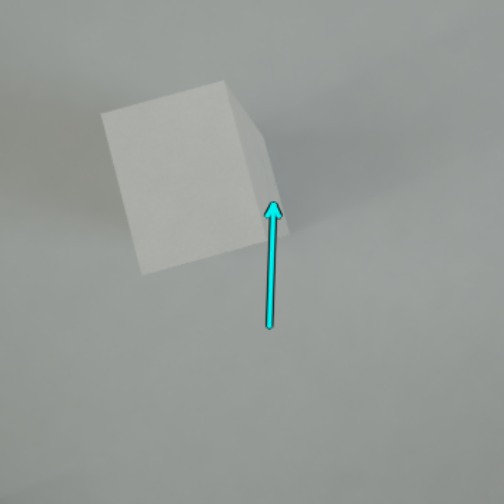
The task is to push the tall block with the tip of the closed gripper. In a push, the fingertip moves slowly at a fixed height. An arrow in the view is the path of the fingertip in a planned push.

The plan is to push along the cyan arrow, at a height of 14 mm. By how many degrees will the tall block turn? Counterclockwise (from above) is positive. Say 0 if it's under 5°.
30
